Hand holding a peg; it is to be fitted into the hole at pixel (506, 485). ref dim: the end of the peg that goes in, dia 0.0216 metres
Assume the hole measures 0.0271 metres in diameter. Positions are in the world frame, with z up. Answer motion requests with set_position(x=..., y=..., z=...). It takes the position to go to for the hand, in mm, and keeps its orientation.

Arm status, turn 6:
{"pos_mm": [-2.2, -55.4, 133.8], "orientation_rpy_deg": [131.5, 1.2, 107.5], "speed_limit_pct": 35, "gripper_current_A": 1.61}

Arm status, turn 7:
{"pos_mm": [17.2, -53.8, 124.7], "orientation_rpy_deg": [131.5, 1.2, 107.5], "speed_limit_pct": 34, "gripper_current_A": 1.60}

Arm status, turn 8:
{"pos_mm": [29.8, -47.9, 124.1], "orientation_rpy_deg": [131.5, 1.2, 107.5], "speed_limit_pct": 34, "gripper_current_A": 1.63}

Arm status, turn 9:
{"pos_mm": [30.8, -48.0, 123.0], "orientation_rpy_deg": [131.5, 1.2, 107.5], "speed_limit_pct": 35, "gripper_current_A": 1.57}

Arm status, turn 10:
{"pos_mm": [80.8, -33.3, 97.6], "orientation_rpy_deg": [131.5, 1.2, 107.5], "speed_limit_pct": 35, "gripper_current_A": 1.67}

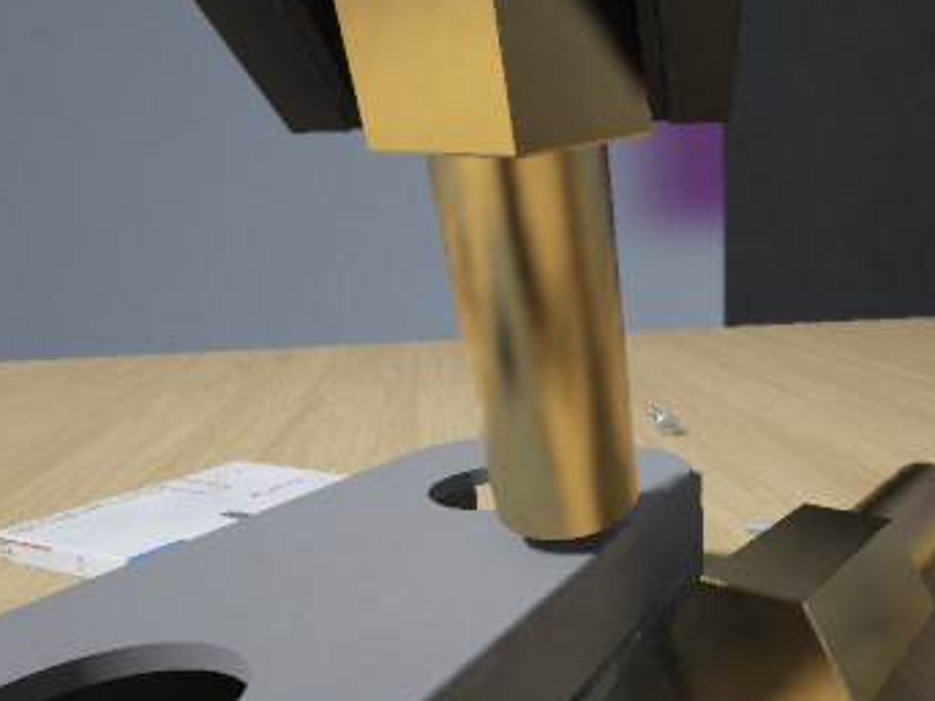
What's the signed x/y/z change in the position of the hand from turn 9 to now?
[50.0, 14.7, -25.4]
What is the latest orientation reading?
[131.5, 1.2, 107.5]
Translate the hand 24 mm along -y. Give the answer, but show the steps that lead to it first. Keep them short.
Now at [80.8, -33.3, 97.6]
Move by [0.0, -24.0, 0.0]
x: 80.8 + 0.0 = 80.8
y: -33.3 - 24.0 = -57.3
z: 97.6 + 0.0 = 97.6
=> set_position(x=80.8, y=-57.3, z=97.6)
